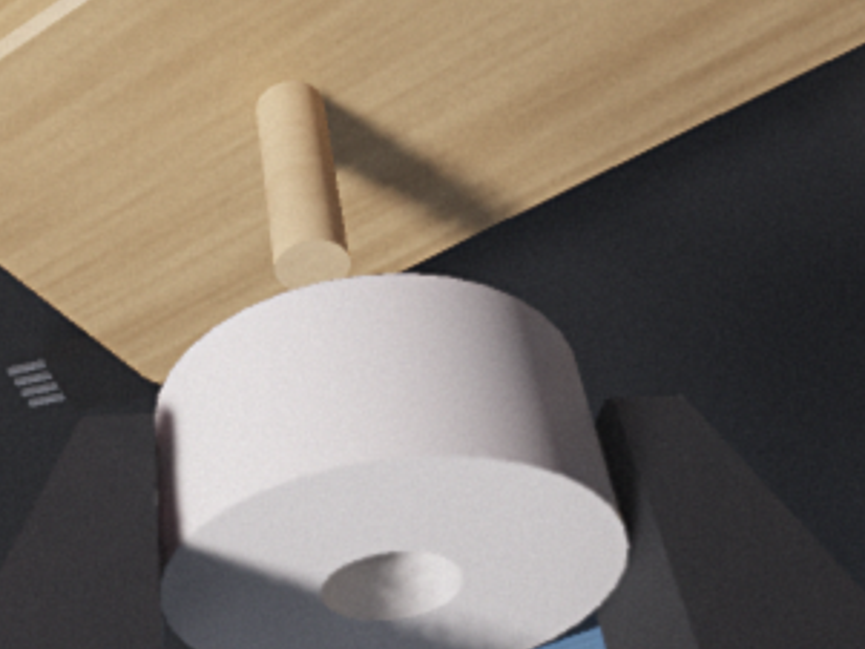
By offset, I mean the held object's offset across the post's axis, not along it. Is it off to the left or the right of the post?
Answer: right
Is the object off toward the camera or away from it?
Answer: toward
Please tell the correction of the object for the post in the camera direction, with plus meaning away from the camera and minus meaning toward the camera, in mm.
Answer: +4.9 mm
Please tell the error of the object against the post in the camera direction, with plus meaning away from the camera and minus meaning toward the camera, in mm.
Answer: -4.9 mm
